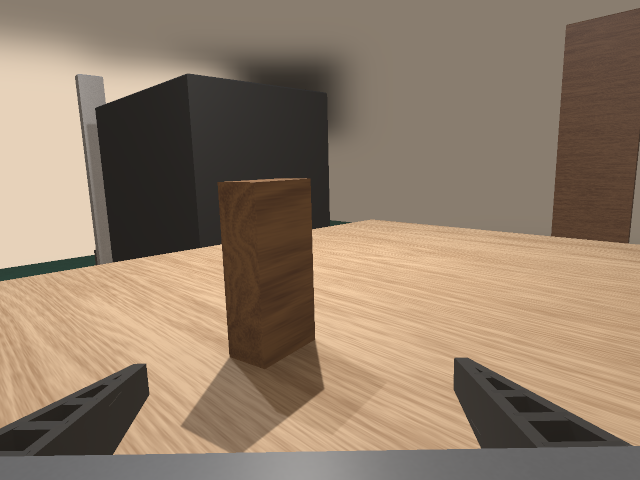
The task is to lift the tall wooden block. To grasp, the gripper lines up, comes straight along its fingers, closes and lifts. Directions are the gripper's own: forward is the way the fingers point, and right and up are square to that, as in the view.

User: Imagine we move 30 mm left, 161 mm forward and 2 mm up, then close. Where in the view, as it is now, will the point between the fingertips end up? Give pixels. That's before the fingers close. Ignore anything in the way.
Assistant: (270, 264)

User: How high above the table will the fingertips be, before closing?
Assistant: 63 mm

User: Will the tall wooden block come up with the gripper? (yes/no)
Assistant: yes

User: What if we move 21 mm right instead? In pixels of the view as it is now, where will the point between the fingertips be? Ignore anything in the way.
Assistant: (359, 375)

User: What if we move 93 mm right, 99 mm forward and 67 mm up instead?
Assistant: (476, 167)

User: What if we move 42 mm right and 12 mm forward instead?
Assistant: (415, 358)

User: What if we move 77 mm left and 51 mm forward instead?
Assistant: (140, 325)

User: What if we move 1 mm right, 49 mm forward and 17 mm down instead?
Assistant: (308, 357)

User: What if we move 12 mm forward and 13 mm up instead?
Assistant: (300, 328)

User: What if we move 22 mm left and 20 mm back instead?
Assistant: (224, 410)

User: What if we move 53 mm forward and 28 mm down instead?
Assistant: (308, 376)
